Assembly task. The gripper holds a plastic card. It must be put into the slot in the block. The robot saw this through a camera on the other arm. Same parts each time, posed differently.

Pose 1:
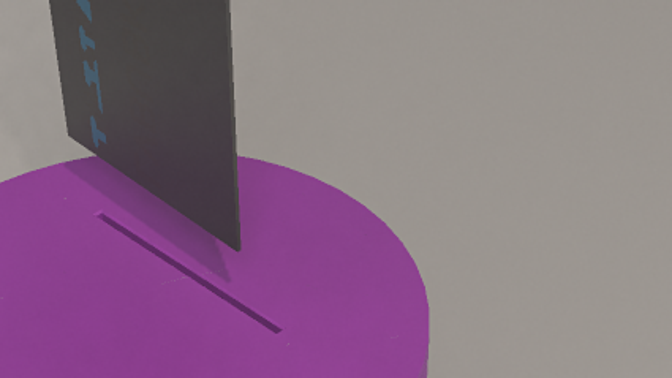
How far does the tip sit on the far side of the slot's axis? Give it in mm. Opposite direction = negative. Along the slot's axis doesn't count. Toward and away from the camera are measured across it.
+6.5
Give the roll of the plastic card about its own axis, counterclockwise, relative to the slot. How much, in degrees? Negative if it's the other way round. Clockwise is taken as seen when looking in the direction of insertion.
-3
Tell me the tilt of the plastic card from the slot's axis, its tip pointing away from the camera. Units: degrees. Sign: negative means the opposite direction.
-1
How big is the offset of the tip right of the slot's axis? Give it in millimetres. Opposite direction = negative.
-5.0
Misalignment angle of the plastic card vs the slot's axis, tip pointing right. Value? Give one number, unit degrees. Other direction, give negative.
-1
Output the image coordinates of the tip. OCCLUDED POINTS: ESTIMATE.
[150, 191]
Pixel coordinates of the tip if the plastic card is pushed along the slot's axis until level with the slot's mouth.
[157, 251]
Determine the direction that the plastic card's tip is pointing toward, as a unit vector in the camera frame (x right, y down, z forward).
[0.01, 0.71, 0.71]

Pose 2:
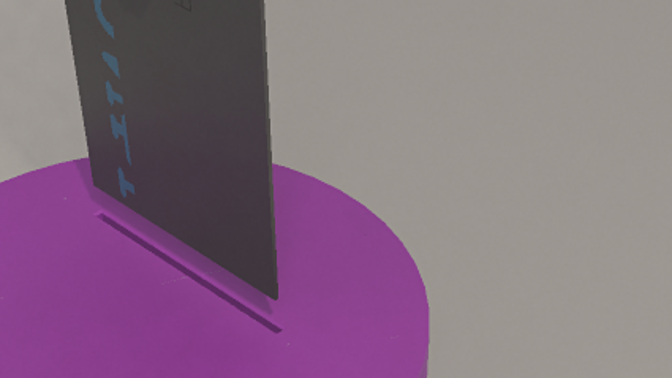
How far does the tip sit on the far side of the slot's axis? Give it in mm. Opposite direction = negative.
0.0
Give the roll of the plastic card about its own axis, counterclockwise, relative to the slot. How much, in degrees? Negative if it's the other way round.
0
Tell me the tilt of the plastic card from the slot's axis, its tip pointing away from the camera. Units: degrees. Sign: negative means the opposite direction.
0
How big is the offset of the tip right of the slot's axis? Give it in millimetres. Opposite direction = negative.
0.0
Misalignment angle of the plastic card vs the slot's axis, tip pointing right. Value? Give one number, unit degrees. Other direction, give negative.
0
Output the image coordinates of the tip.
[181, 240]
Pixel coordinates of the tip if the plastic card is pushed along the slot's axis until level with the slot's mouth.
[184, 268]
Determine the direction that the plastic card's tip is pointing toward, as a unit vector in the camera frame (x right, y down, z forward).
[0.03, 0.70, 0.72]

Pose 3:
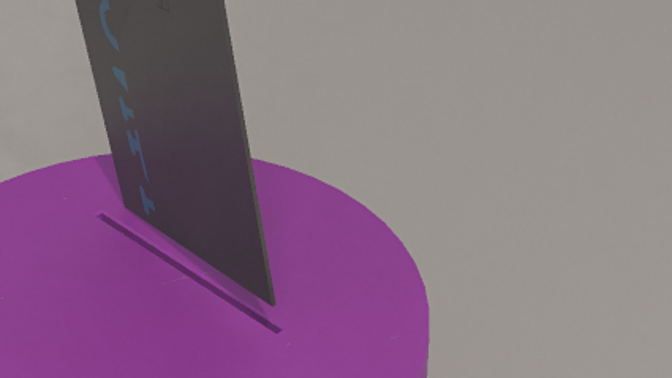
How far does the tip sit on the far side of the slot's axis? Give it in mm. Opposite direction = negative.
-0.7
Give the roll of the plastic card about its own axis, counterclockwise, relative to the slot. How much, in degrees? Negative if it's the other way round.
-8
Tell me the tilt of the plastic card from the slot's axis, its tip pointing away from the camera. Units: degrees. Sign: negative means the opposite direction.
-6
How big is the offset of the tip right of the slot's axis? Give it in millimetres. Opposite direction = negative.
+2.5
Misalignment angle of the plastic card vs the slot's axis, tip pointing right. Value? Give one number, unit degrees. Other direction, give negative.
+5
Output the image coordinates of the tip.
[195, 253]
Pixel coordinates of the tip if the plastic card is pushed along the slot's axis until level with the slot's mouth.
[197, 269]
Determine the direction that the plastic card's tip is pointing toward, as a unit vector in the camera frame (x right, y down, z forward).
[0.13, 0.76, 0.64]

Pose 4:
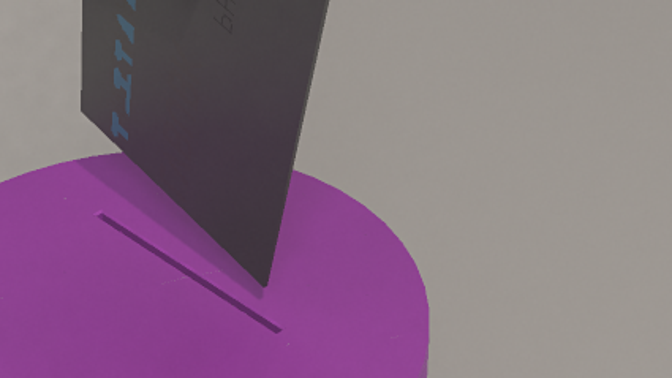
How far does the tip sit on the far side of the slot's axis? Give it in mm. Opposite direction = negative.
+4.1
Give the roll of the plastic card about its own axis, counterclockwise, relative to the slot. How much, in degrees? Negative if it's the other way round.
0
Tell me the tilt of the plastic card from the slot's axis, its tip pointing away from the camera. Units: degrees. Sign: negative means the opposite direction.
+17
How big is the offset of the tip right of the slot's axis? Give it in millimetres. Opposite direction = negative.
-1.0
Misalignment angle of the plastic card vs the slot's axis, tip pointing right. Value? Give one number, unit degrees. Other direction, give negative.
-8
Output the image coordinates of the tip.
[171, 197]
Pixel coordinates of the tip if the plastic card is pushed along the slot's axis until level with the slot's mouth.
[178, 256]
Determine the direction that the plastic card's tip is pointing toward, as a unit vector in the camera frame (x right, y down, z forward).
[-0.14, 0.46, 0.88]
